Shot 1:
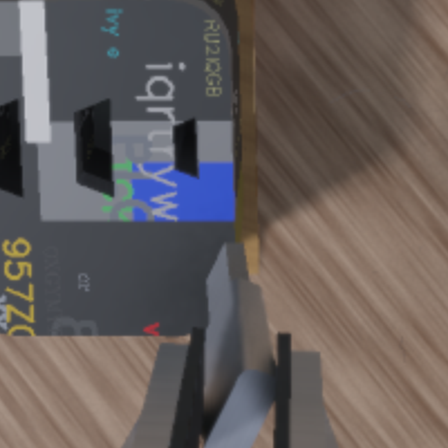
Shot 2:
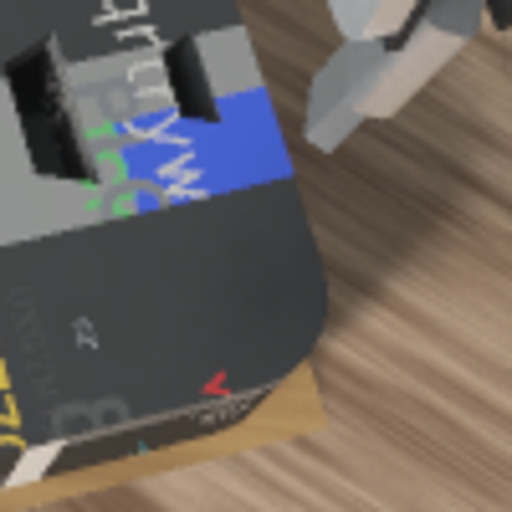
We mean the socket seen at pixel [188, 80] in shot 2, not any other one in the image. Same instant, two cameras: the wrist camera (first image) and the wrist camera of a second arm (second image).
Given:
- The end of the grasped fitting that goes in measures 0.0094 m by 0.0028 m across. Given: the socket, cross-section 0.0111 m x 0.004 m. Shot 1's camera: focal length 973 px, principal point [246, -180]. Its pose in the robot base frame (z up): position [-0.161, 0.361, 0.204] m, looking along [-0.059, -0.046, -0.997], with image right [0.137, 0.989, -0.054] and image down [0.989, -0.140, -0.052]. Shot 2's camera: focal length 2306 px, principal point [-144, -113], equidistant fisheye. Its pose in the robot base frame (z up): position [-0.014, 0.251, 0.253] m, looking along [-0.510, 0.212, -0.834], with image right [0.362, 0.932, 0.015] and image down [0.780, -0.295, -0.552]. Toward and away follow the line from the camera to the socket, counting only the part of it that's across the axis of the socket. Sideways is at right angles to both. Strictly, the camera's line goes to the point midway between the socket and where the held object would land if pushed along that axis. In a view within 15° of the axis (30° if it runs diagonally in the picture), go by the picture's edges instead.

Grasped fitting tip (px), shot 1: [223, 263]
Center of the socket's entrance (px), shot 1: [185, 147]
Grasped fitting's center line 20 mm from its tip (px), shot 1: [232, 340]
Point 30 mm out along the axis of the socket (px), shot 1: [163, 235]
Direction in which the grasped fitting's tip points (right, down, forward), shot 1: [-0.09, -0.09, 0.99]
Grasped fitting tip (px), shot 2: [319, 111]
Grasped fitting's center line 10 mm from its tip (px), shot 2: [354, 76]
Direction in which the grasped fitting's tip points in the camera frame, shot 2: [-0.18, 0.45, 0.88]
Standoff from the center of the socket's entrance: 17.0 mm
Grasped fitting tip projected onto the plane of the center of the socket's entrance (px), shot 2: [283, 162]
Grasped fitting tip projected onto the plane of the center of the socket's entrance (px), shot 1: [230, 211]

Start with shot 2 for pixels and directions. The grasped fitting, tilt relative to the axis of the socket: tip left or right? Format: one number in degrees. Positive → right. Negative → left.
-5

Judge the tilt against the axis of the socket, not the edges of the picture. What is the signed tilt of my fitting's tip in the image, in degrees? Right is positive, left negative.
-5°

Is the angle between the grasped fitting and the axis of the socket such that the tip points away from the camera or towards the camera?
Towards

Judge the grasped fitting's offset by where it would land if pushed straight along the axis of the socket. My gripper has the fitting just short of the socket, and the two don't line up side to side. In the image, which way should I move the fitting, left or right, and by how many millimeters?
Left, 14.0 mm

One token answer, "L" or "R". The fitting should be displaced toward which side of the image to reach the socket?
L

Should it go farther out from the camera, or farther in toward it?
Farther out from the camera, 2.5 mm.

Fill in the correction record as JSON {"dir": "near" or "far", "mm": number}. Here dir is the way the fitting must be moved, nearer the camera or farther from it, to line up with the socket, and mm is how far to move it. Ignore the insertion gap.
{"dir": "far", "mm": 2.5}

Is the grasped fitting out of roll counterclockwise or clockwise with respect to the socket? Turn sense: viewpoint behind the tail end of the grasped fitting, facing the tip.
Clockwise

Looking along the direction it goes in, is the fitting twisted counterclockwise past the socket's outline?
No.

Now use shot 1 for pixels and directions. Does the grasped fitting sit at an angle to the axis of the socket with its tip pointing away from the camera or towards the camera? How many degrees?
2 deg away
